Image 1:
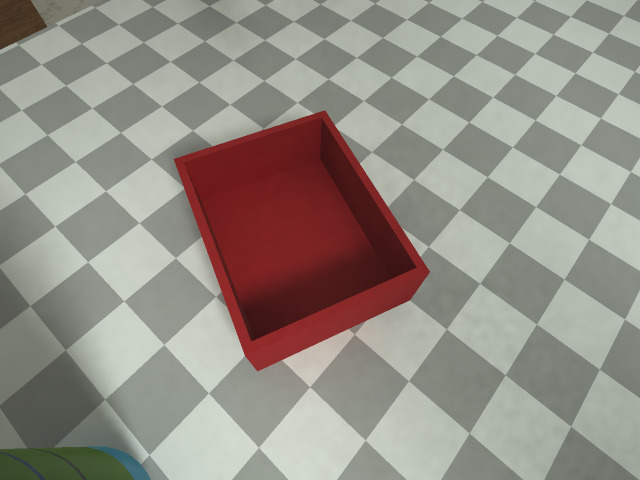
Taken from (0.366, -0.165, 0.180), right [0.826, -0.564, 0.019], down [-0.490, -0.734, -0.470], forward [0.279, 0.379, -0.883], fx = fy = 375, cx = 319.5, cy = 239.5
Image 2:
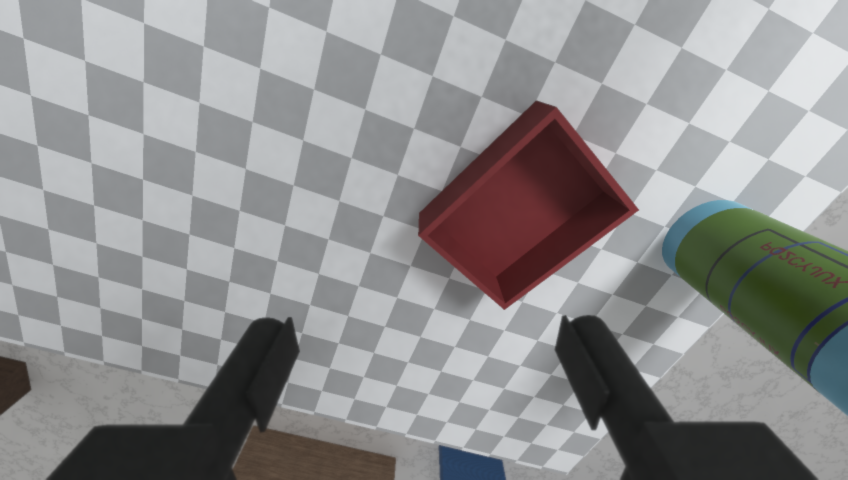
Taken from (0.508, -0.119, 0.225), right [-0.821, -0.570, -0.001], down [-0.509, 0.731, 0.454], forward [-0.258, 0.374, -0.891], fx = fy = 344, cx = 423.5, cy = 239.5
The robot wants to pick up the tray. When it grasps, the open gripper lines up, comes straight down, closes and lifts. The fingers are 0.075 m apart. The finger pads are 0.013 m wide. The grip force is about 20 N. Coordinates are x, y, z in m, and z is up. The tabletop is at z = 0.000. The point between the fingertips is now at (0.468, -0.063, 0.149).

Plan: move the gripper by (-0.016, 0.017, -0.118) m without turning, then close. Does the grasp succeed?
Yes
